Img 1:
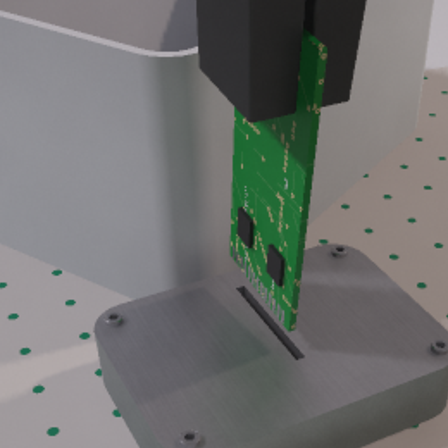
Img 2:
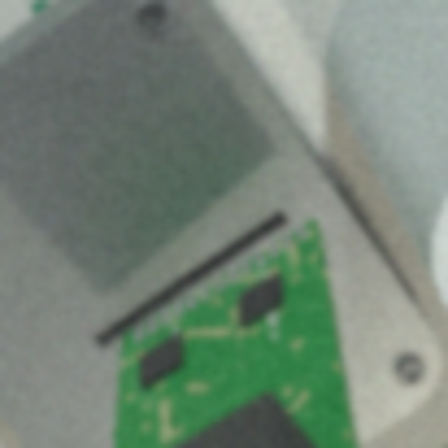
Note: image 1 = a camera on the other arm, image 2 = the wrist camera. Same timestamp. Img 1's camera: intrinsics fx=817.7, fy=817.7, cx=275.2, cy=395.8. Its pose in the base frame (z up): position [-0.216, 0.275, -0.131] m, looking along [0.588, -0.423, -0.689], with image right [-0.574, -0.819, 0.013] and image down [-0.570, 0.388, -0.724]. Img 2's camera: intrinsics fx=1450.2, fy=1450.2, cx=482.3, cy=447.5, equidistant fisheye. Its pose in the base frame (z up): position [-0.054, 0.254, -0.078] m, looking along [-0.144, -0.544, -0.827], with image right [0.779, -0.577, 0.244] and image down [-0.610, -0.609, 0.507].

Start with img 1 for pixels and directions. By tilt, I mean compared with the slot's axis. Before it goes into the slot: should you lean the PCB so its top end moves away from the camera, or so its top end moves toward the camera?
away
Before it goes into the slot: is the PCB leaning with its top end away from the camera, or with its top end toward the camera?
toward
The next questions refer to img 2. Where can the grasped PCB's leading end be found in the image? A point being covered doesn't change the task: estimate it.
[219, 281]
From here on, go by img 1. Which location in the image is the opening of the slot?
[268, 321]
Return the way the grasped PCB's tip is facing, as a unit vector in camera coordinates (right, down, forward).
[-0.07, 0.67, 0.74]
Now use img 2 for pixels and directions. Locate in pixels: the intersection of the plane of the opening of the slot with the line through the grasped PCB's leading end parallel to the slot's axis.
[215, 263]
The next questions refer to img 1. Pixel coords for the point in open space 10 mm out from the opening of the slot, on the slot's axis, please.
[269, 285]
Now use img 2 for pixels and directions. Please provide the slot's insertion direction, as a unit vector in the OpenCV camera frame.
[-0.24, -0.51, 0.83]
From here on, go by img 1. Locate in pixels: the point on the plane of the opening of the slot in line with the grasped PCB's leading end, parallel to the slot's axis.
[260, 311]
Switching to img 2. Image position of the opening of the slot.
[190, 280]
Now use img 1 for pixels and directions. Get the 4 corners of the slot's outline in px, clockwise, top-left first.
[235, 288], [244, 285], [305, 357], [296, 360]
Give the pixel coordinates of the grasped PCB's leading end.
[261, 291]
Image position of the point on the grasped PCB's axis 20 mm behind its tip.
[266, 218]
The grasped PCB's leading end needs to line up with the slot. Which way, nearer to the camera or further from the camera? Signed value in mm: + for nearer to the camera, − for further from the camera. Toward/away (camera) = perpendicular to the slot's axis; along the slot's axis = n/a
3.5
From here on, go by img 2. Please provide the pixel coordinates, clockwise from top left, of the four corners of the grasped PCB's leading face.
[121, 336], [314, 216], [321, 226], [128, 345]
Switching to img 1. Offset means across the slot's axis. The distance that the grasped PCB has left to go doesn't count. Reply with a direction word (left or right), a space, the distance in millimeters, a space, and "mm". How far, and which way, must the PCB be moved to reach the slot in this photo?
right 1.8 mm
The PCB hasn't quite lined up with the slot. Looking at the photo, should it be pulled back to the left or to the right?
It should be pulled back to the right.
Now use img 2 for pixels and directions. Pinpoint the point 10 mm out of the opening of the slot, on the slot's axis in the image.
[195, 313]
